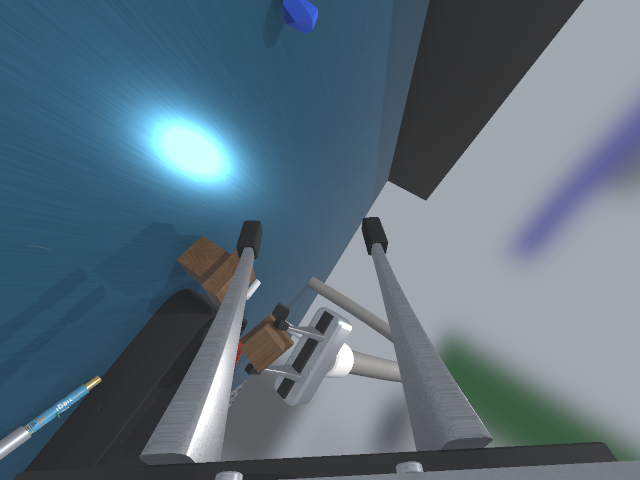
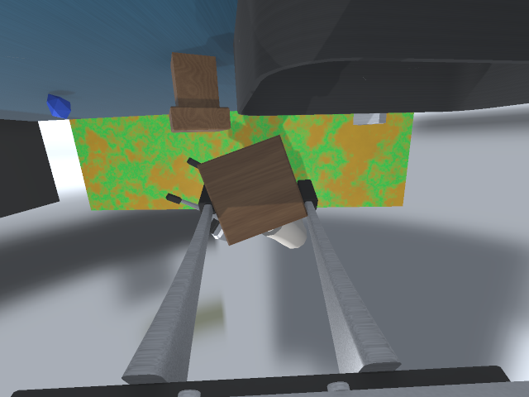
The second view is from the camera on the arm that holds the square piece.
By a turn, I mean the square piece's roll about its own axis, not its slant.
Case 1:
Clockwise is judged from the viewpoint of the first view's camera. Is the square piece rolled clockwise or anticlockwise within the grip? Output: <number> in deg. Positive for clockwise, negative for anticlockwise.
19
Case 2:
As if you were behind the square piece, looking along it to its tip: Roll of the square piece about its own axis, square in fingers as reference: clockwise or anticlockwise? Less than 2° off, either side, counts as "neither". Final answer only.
Anticlockwise
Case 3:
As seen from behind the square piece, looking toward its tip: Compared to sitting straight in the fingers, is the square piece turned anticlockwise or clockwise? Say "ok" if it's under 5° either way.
Anticlockwise
